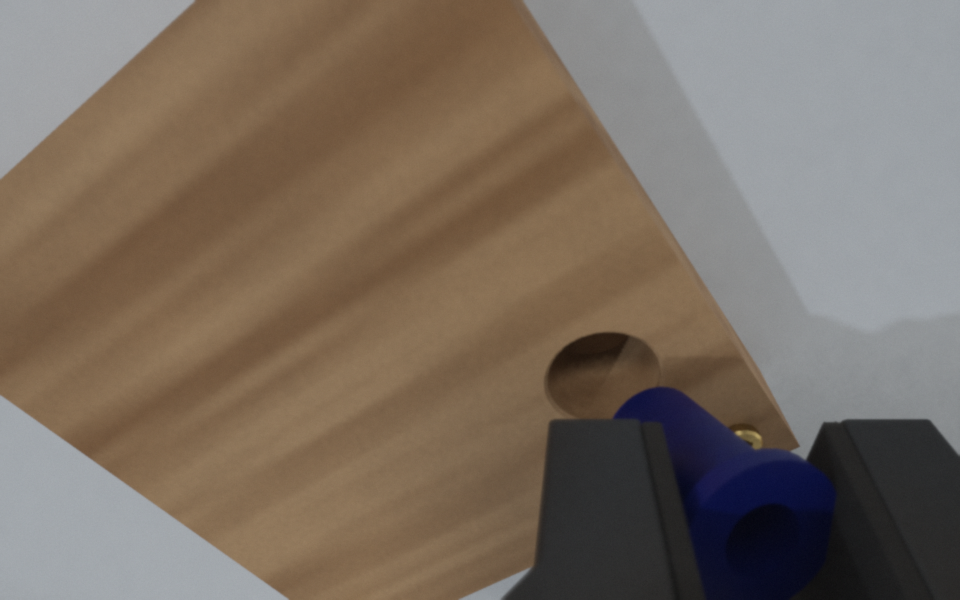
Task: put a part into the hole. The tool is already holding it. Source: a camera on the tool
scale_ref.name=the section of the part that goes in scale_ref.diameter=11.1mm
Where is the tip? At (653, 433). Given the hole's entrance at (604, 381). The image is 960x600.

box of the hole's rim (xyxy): [547, 334, 661, 423]
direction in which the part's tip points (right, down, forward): [-0.25, -0.28, 0.93]
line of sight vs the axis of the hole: 39.9°
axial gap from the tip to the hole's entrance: 4.5 mm
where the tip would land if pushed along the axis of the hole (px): (645, 406)
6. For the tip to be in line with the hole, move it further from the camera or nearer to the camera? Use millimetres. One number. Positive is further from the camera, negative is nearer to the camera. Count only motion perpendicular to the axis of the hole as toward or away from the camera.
-5.0
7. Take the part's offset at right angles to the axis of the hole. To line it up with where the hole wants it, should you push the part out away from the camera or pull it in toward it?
Pull in
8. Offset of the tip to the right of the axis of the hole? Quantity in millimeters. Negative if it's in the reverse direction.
3.8
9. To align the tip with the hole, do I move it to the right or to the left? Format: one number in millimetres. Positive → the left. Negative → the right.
3.8
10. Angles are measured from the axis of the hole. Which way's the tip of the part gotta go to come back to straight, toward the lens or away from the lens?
Toward
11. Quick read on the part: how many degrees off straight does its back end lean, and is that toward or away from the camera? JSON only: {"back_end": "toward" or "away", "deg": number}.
{"back_end": "toward", "deg": 10.5}
